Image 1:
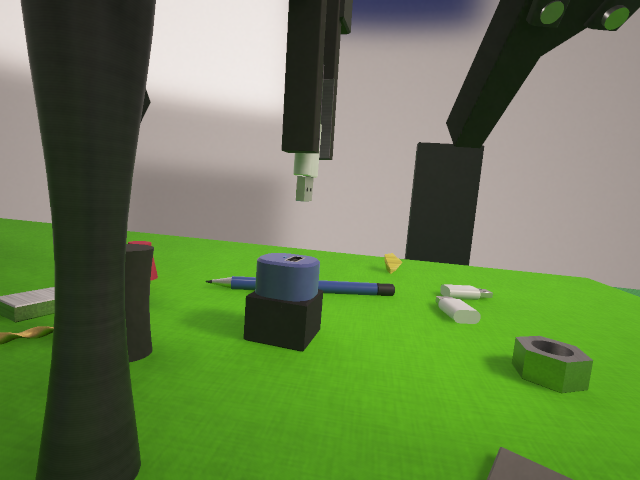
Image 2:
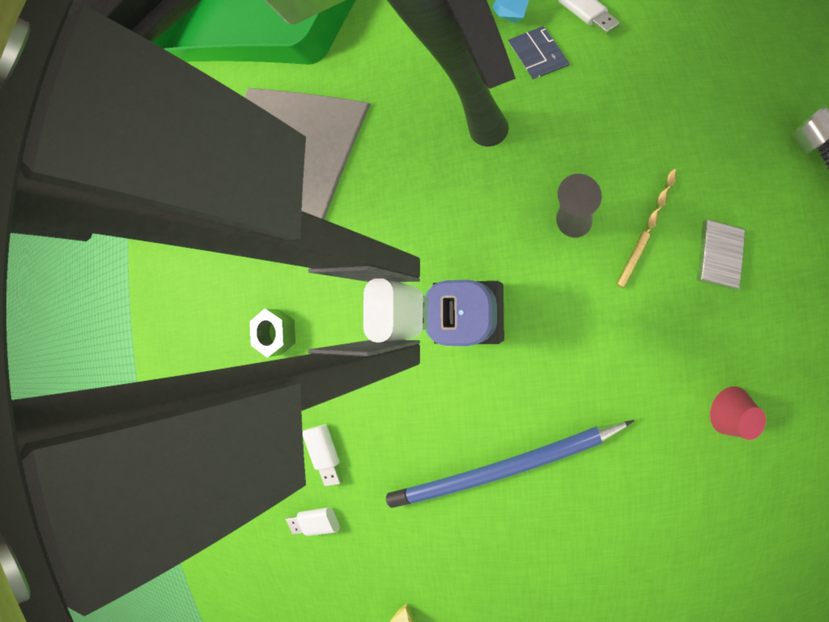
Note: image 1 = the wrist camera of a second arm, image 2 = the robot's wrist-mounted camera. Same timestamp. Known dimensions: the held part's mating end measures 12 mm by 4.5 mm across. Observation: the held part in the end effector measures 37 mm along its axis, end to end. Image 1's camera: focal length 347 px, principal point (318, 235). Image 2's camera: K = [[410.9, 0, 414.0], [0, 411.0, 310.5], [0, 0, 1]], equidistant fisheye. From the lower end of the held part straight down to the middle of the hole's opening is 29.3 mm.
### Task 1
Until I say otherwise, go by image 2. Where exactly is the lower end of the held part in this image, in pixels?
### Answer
(422, 313)
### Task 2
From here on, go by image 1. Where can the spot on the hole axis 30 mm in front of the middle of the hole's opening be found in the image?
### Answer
(299, 199)
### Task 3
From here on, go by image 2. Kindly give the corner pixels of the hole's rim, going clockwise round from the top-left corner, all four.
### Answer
(442, 297), (454, 297), (455, 327), (443, 327)
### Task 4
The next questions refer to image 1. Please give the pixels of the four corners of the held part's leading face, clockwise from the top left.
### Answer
(295, 200), (303, 200), (311, 201), (304, 201)
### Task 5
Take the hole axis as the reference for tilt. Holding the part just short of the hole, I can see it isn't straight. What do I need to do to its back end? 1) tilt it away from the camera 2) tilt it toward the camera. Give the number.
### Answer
1
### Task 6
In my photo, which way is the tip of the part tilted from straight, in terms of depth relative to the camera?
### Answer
Away from the camera
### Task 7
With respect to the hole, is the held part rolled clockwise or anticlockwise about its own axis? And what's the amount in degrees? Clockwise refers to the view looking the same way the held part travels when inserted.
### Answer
1° clockwise
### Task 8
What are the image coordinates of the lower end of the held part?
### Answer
(303, 200)
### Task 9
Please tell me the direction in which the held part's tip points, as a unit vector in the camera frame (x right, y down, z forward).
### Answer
[-0.08, 0.99, 0.14]
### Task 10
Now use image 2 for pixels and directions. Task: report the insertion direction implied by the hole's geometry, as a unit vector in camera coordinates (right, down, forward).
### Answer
[0.33, 0.00, 0.94]
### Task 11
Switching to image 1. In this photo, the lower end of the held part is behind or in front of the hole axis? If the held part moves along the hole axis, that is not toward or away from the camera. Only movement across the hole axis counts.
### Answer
in front
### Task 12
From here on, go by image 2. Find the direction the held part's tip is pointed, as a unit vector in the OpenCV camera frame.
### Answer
[0.34, 0.03, 0.94]
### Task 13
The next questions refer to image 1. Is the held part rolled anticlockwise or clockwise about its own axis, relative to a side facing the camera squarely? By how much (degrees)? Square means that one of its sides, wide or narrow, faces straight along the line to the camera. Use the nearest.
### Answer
19° clockwise
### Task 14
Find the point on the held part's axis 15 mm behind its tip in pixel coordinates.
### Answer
(306, 170)
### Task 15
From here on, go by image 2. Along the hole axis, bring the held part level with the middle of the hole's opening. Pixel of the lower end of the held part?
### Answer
(443, 312)
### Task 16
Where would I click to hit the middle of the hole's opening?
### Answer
(448, 312)
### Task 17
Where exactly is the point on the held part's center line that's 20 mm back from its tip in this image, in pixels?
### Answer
(401, 311)
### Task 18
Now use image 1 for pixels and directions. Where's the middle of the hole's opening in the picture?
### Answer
(295, 258)
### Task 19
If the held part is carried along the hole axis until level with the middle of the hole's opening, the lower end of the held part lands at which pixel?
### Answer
(299, 259)
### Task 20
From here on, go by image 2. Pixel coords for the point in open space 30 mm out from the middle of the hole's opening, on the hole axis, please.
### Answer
(427, 313)
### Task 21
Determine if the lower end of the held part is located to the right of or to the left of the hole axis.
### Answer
left
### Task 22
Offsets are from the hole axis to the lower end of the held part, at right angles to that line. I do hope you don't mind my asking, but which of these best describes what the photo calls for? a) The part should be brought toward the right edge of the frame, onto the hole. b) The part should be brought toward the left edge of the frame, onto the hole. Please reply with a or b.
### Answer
a
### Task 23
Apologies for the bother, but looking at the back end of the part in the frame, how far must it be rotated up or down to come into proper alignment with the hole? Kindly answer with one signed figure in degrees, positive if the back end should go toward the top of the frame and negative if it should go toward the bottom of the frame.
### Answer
-2°
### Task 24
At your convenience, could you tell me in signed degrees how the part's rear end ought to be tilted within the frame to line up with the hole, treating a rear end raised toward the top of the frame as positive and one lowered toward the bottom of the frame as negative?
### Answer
-2°
